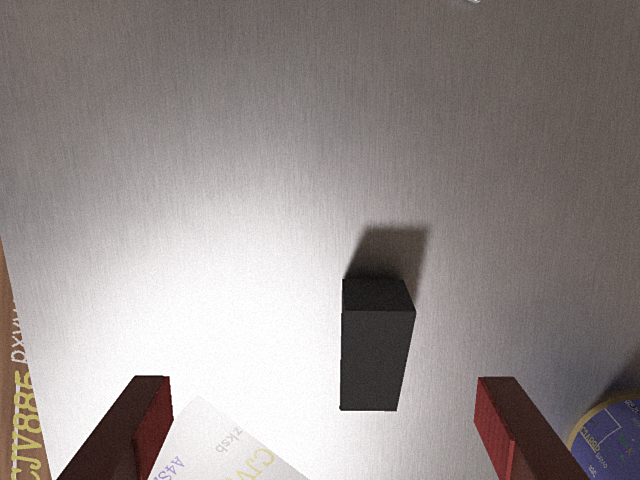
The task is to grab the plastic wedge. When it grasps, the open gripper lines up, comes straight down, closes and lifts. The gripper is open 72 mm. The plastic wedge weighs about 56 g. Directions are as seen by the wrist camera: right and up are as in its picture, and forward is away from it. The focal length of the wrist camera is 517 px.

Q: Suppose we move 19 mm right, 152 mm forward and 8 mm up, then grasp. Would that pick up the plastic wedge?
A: Yes

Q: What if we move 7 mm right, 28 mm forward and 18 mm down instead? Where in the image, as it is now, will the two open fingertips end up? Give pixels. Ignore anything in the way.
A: [224, 428] and [471, 429]

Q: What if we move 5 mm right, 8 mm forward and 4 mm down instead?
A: [201, 403] and [486, 404]

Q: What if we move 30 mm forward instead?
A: [201, 366] and [444, 367]

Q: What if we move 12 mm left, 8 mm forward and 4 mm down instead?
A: [135, 405] and [419, 406]

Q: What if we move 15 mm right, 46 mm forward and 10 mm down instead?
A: [259, 386] and [479, 387]
